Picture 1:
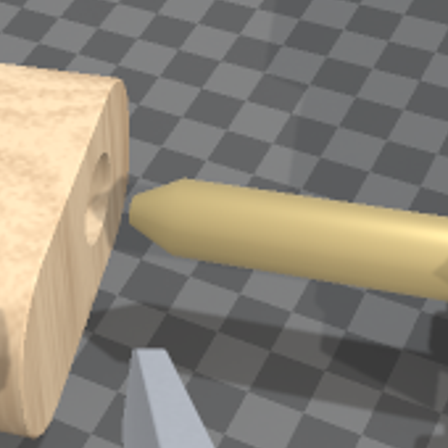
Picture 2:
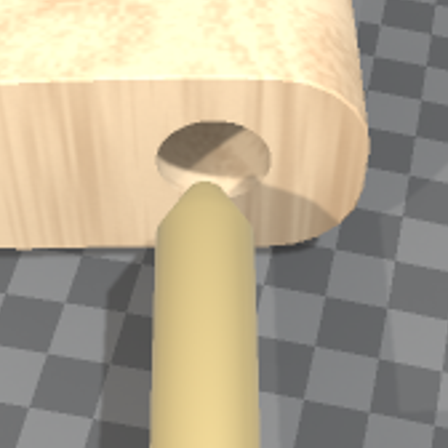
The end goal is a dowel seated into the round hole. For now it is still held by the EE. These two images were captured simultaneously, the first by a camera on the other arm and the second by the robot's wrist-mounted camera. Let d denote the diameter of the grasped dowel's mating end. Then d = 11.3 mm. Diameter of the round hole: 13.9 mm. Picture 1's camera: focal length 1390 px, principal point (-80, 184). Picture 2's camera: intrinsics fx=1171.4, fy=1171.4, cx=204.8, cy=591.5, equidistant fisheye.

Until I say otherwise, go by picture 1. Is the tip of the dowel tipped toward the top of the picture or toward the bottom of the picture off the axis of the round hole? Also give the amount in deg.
0 degrees
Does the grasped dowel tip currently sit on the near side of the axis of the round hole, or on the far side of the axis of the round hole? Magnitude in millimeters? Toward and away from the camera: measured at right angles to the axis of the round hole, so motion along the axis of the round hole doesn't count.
near side, 0.7 mm
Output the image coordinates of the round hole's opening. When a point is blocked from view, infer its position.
(98, 199)
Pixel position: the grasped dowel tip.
(132, 209)
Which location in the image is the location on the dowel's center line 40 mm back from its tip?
(423, 255)
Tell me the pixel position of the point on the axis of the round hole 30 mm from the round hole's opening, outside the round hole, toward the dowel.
(308, 231)
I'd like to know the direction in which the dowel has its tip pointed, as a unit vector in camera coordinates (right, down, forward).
[-0.93, -0.15, 0.33]
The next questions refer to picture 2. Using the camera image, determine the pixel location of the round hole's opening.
(213, 161)
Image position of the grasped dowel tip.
(204, 193)
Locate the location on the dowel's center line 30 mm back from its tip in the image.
(205, 408)
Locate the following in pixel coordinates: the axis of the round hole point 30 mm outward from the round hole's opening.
(214, 365)
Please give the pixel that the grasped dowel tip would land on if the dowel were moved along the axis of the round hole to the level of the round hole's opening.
(204, 161)
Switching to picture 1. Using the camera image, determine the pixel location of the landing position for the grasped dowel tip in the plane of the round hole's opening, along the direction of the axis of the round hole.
(96, 204)
